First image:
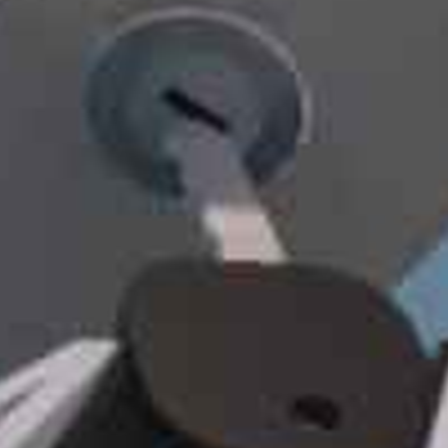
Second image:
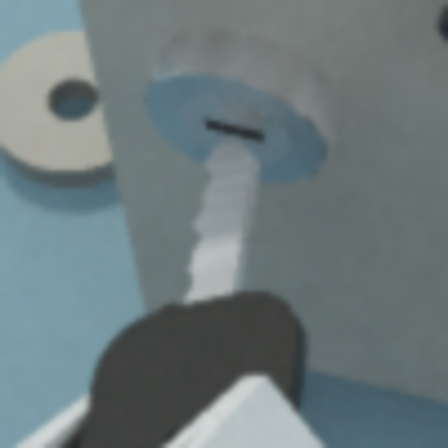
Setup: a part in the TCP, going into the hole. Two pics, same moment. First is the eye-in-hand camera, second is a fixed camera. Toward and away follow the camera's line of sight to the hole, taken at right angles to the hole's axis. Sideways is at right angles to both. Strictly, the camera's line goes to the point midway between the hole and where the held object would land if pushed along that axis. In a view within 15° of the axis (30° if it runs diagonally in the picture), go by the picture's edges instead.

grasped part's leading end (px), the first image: (187, 128)
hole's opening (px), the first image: (196, 112)
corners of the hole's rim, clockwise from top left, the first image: (171, 84), (233, 124), (220, 139), (158, 99)
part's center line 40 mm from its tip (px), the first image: (298, 399)
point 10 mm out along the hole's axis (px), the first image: (189, 167)
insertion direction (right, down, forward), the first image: [-0.15, -0.60, 0.79]
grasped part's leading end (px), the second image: (231, 146)
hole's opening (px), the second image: (234, 130)
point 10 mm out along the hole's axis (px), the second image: (205, 201)
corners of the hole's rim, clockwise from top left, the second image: (204, 117), (263, 132), (265, 142), (205, 128)
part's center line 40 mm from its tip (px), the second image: (190, 424)
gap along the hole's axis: 1 mm
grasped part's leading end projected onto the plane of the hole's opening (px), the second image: (235, 136)
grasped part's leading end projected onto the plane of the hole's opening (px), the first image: (188, 121)
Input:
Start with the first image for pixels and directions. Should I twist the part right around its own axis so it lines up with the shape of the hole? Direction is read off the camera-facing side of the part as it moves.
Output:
yes
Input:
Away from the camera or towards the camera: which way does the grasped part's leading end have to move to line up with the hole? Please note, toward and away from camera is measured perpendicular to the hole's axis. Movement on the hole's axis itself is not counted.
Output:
towards
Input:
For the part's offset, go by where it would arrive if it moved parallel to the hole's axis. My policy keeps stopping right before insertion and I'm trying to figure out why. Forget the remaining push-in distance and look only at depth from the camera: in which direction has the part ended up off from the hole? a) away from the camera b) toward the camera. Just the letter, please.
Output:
a
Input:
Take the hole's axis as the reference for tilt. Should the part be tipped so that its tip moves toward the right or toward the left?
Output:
Its tip should move toward the right.
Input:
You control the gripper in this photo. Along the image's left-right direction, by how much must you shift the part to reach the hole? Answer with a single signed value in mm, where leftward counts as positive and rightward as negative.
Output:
-1 mm
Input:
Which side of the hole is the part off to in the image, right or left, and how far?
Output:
Left, 1 mm
